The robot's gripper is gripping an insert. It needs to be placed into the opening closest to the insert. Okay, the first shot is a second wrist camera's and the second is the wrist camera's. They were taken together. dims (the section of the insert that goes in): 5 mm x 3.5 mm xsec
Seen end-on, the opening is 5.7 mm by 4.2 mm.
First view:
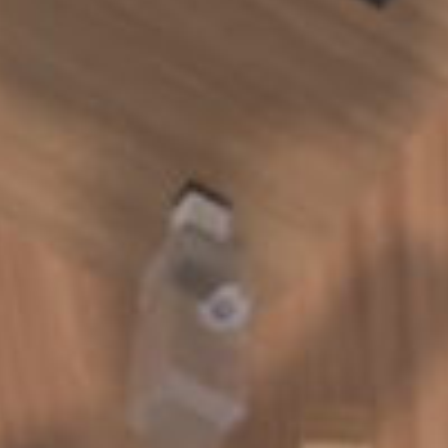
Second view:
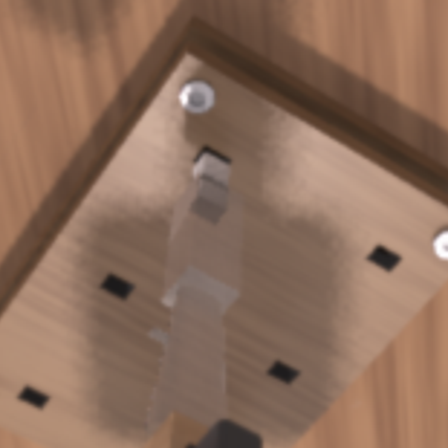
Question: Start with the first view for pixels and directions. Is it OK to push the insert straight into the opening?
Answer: Yes. It's lined up and straight, so slide it straight in.

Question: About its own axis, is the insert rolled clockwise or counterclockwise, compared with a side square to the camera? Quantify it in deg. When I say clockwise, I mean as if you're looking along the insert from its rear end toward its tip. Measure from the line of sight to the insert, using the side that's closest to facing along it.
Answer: Can't tell exactly from this view: probably between 45° clockwise and 17° clockwise. A closer look or another angle would help.

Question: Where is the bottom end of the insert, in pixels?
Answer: (201, 209)

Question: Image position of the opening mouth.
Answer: (202, 204)

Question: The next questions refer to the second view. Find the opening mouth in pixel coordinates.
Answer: (212, 160)

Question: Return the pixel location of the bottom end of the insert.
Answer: (212, 164)

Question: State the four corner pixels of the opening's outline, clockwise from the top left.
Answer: (205, 144), (232, 160), (219, 177), (192, 161)

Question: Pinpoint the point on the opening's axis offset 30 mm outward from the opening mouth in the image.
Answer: (203, 266)

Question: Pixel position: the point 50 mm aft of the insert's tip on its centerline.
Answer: (194, 365)

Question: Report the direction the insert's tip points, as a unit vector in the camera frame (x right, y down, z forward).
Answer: [0.00, -0.44, 0.90]

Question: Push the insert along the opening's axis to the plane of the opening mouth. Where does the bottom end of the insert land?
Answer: (212, 160)

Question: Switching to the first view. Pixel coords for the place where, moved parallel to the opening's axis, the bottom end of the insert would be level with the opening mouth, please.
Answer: (202, 204)
